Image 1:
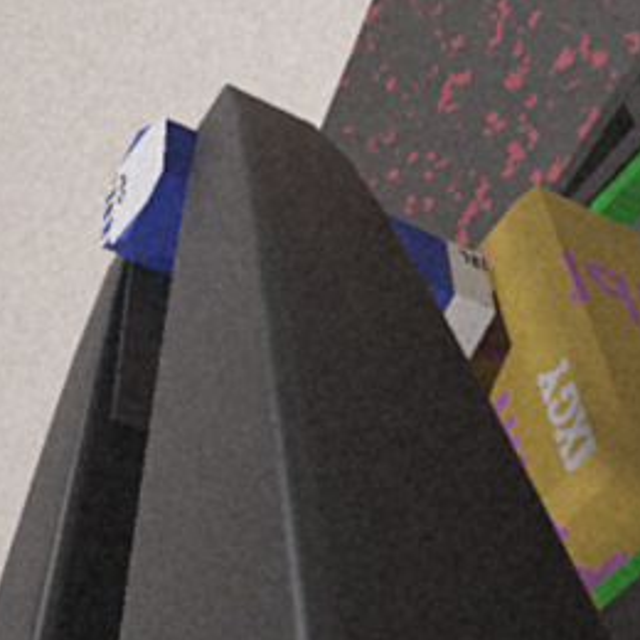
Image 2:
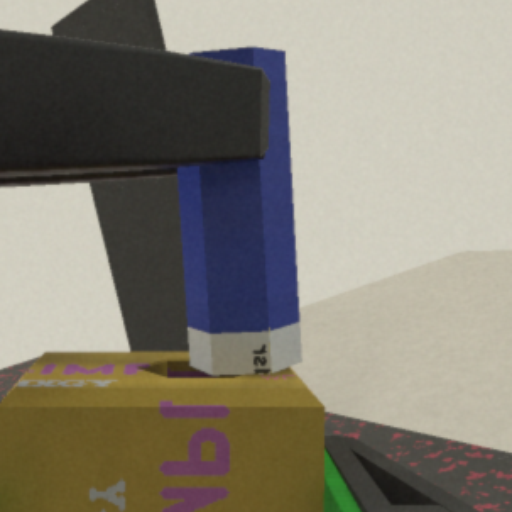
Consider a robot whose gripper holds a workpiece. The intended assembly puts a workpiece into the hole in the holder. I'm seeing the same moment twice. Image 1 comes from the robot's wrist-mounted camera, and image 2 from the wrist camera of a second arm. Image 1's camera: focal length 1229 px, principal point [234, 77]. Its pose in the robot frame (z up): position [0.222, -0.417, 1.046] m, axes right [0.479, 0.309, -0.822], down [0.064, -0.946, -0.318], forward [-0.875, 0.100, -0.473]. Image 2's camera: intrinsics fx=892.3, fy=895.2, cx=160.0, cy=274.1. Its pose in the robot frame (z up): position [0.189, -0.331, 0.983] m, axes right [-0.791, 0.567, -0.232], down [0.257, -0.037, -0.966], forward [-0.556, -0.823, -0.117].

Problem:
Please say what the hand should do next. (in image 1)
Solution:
Tilt the workpiece's back end 4° to the far side, pivoting on its tip. Roll it 10° counterclockwise, as seen from its back end. Shift the workpiece 0.42 cm toward the bottom of the picture and 0.45 cm to the near side. Then push it straight in.
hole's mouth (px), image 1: [463, 362]
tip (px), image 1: [453, 315]
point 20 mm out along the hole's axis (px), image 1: [298, 293]
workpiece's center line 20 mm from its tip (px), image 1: [298, 251]
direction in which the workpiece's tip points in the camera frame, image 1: [0.86, 0.40, 0.33]
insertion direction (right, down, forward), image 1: [0.88, 0.41, 0.26]
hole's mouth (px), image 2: [198, 367]
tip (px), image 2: [245, 363]
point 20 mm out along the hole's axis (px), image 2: [199, 214]
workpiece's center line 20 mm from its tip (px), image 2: [236, 209]
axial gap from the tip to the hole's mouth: 0.06 cm
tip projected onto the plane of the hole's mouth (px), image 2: [245, 368]
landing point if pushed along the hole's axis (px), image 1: [458, 317]

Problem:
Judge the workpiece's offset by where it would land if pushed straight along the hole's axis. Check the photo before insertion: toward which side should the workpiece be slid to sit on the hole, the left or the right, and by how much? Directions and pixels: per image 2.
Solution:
The left, 6.1 mm

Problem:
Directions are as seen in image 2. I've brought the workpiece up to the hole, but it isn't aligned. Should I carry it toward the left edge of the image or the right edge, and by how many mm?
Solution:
The left edge, 6.1 mm
